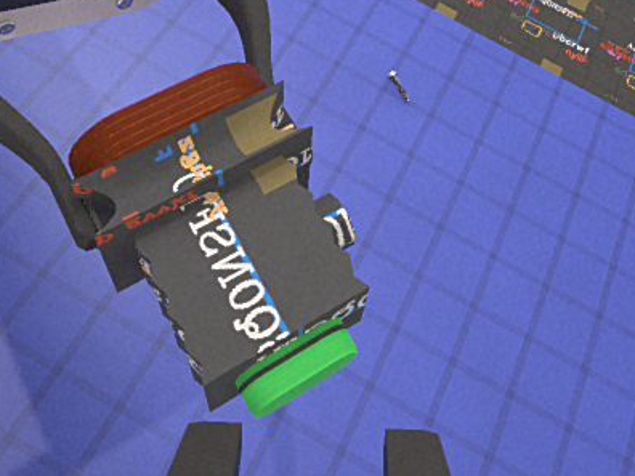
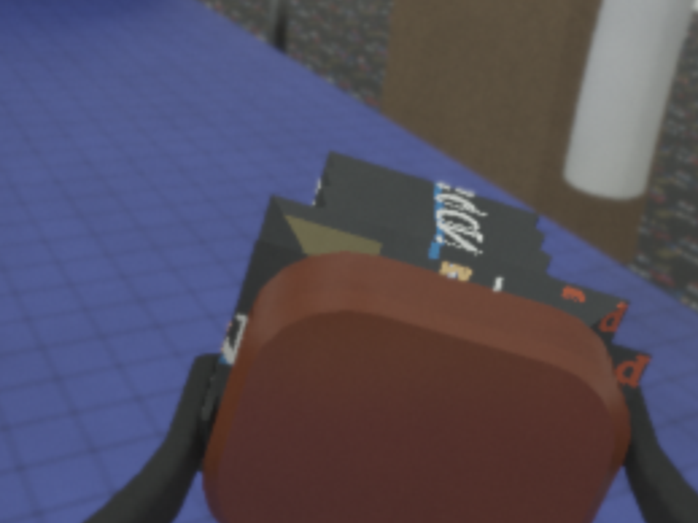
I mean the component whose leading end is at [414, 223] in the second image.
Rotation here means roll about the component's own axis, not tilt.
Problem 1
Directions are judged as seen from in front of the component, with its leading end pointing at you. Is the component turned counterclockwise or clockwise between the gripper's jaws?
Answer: counterclockwise

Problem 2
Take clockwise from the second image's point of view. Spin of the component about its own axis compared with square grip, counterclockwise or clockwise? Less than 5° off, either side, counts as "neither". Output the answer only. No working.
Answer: clockwise
